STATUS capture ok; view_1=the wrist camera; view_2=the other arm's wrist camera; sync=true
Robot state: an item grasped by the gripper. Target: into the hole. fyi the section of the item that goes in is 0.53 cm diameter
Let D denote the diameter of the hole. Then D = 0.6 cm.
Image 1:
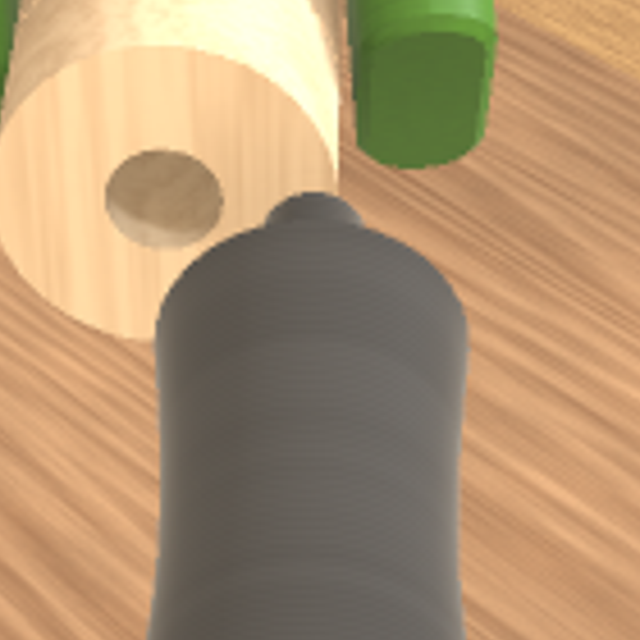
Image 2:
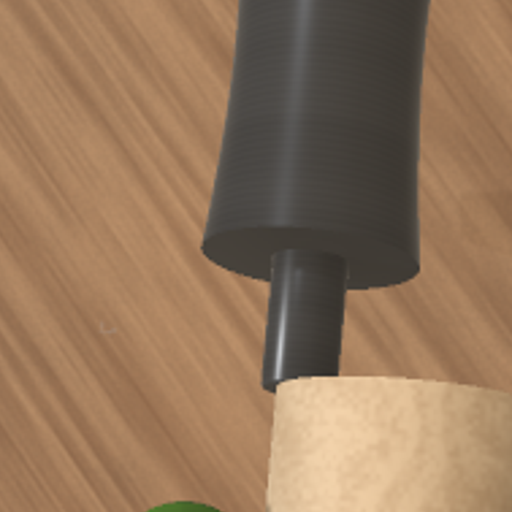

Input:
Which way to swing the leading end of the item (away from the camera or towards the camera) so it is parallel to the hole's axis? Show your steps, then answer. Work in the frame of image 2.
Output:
Leading end at (298, 390)
20 mm back along its center line: (324, 112)
If it were straight, that would be at (322, 107)
The difference has a component of 4.6 px away from the camera
At about 4.57 px/mm, that's 4.6 / 4.57 = 1.0 mm
Its rear end leans asin(1.0 / 20) = 3° that way, so its leading end points towards the camera
Answer: Away
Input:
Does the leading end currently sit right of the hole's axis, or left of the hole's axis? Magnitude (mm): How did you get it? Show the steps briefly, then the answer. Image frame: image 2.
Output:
Leading end at (298, 390), hole at (407, 398)
Gap along the axis ≈ 0.3 mm
Pushed straight in, it lands at (298, 394)
Its miss has a component of 108.5 px left
Scale that way ≈ 14.72 px/mm
Offset = 108.5 / 14.72 = 7.4 mm
Answer: Left, 7.4 mm
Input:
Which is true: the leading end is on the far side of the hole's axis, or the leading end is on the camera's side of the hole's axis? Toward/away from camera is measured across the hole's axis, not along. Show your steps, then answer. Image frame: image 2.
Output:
Image 2: leading end at (298, 390), hole at (407, 398)
Image 1: leading end at (313, 232), hole at (163, 200)
Let g be the gap along the axis, d the offset away from image 2's camera, and s the offset to the right in image 2
s ≈ -7.4 mm
In image 2 it looks 0.0 mm out along the axis: 0.99 g - 0.14 d = 0.0
In image 1 it looks 0.9 mm out along the axis: 0.55 g + 0.82 d + 0.16 s = 0.9
Solving: g = 0.3 mm, d = 2.3 mm
Answer: Far side
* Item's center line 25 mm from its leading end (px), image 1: (307, 574)
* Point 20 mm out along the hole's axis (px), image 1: (141, 446)
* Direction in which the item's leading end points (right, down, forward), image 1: [0.03, -0.70, 0.71]
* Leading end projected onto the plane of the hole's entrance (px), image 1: (313, 229)
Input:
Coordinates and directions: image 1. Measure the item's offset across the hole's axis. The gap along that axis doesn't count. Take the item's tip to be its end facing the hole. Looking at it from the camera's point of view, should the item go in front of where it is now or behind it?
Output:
front
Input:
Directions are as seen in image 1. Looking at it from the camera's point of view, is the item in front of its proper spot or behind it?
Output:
behind
